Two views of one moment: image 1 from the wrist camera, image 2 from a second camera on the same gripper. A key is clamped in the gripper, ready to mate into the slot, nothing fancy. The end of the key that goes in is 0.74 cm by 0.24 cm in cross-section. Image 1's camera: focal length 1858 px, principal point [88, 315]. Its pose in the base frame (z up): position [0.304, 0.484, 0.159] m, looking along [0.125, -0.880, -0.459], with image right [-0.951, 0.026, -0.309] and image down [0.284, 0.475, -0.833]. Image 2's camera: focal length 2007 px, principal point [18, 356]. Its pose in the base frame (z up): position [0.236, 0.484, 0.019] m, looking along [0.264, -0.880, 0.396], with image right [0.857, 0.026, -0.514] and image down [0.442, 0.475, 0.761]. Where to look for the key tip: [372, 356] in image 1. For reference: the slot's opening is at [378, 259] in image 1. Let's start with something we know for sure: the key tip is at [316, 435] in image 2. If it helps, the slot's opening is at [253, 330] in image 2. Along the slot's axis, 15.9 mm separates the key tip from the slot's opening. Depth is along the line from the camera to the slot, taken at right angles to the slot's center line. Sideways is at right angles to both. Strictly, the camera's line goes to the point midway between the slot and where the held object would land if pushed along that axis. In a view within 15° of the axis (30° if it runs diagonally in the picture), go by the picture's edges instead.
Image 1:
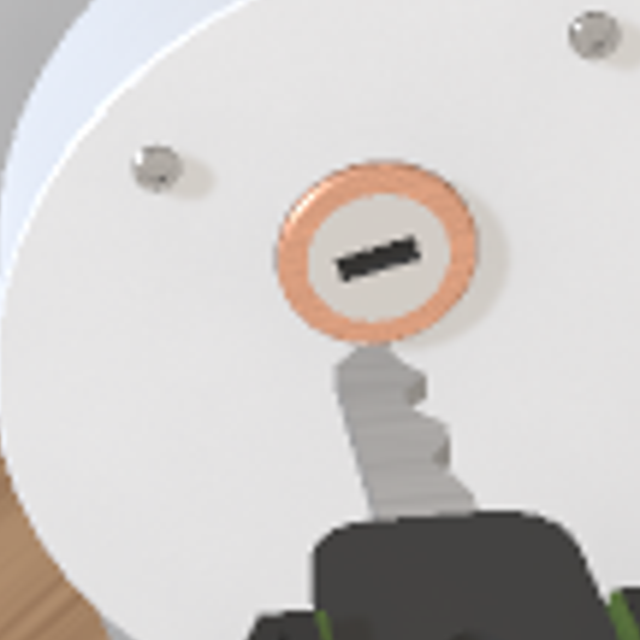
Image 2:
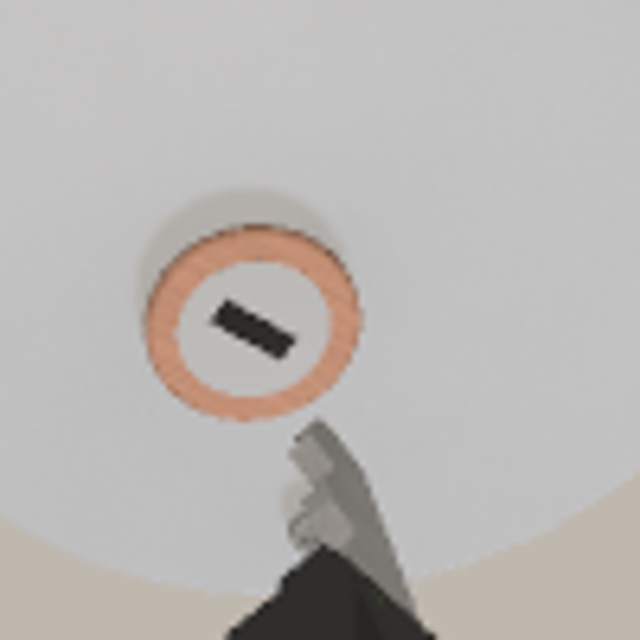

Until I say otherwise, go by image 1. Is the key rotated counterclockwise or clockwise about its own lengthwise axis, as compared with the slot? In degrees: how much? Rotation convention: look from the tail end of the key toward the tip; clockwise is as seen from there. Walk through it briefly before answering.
Across its tip, its midline runs from [359, 357] to [385, 355]
Matched to the slot, that would run from [360, 359] to [385, 352]
So it's rolled about 14° clockwise
Answer: 14 degrees clockwise
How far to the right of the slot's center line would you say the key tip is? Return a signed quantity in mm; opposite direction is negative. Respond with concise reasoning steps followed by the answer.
Tip at [372, 356], slot at [378, 259]
Gap along the axis ≈ 15.9 mm
Pushed straight in, it lands at [345, 273]
Its miss has a component of 35.6 px left
Scale that way ≈ 10.81 px/mm
Offset = 35.6 / 10.81 = 3.3 mm
Answer: -3.3
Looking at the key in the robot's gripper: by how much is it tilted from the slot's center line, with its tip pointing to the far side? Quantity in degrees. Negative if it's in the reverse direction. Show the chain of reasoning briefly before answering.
If it were straight, the key would be seen about 31° from end-on
It's seen about 33° from end-on
Its tail end leans 33 - 31 = 2° to the far side, so its tip points to the near side
Answer: -2
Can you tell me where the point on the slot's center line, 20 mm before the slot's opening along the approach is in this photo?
[417, 364]
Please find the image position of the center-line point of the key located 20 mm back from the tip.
[416, 489]
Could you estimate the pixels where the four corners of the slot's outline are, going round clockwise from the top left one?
[335, 258], [414, 235], [421, 259], [342, 282]
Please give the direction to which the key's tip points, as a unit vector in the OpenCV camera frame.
[-0.04, -0.50, 0.87]
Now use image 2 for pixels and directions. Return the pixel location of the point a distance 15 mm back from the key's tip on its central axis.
[350, 534]
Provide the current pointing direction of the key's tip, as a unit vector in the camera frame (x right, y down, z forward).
[-0.04, -0.45, 0.89]
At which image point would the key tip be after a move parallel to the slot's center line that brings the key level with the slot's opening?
[287, 342]
